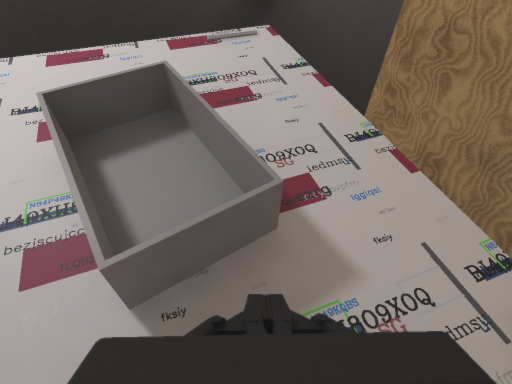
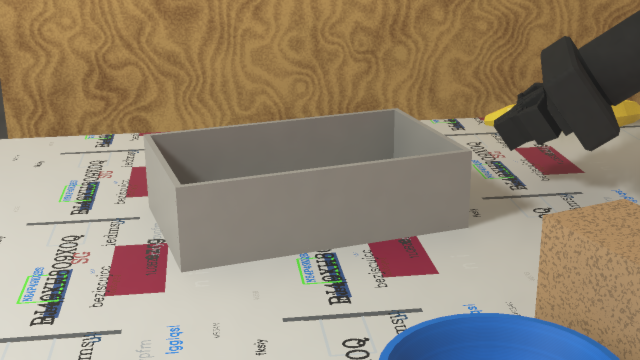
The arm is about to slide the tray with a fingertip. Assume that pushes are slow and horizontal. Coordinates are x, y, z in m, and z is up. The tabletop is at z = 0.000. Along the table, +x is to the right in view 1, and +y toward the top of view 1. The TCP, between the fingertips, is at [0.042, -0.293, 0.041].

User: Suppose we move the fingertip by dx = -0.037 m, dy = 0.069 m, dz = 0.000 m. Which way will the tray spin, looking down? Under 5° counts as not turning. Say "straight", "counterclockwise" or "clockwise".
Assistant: straight

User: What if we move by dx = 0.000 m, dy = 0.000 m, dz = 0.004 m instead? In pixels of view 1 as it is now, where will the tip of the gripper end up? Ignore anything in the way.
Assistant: [265, 311]

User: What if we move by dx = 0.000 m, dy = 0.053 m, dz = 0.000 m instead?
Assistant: [263, 226]

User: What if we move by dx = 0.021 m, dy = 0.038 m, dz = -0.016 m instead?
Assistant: [296, 262]

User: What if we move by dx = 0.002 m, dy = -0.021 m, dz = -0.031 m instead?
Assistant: [266, 375]

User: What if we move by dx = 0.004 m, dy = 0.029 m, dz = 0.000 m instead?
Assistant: [270, 261]

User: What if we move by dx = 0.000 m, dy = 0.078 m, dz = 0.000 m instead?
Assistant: [262, 195]

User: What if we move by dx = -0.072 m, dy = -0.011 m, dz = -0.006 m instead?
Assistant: [117, 339]
